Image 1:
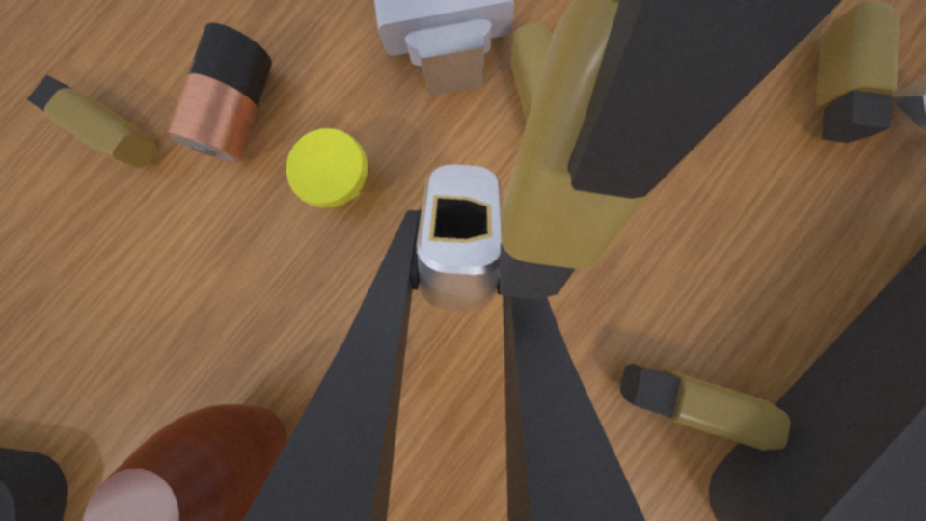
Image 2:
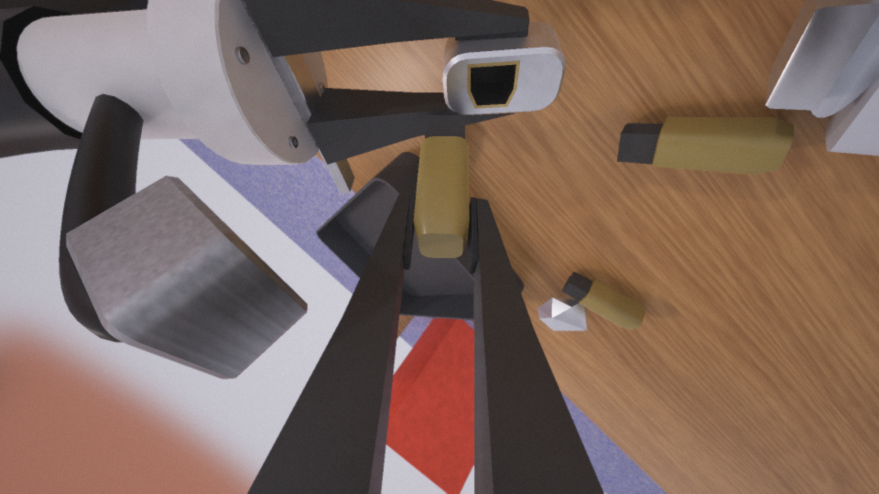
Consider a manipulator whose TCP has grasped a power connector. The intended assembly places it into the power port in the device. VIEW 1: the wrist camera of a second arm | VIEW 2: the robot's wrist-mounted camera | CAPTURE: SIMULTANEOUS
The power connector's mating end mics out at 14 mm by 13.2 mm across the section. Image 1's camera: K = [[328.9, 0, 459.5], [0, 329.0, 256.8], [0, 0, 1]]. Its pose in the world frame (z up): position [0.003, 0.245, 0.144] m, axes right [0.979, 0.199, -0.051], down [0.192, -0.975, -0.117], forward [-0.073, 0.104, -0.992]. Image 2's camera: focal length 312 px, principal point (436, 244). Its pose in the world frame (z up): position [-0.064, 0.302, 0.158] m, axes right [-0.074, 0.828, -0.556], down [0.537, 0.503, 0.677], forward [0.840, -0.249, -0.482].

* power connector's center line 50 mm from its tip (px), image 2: (441, 240)
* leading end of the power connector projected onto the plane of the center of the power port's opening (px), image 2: (446, 128)
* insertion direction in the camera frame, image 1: [-0.05, 0.61, 0.79]
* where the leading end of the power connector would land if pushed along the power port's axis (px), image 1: (527, 274)
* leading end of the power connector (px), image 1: (527, 273)
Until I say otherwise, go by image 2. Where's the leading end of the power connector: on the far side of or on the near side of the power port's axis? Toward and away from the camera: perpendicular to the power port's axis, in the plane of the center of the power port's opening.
far side
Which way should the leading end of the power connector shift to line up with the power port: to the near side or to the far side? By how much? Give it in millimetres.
near side, 16 mm
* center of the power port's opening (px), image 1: (461, 218)
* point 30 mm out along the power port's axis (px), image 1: (470, 107)
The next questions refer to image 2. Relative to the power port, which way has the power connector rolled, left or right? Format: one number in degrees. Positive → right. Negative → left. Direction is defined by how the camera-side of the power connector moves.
3
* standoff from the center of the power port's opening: 1 mm
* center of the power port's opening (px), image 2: (492, 86)
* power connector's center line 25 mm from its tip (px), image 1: (568, 191)
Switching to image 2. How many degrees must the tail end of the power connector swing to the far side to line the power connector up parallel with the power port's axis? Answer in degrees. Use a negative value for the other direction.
-3
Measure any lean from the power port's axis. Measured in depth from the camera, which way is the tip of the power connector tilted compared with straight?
Toward the camera
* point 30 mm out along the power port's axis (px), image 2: (497, 144)
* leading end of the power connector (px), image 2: (446, 129)
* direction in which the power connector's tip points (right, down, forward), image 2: [0.05, -0.87, 0.50]
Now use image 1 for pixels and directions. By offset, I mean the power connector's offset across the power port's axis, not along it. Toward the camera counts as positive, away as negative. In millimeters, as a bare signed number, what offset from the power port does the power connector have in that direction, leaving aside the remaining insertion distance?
14
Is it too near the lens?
Yes
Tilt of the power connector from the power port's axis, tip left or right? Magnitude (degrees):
left, 3°
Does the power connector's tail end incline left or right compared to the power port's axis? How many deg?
right, 3°
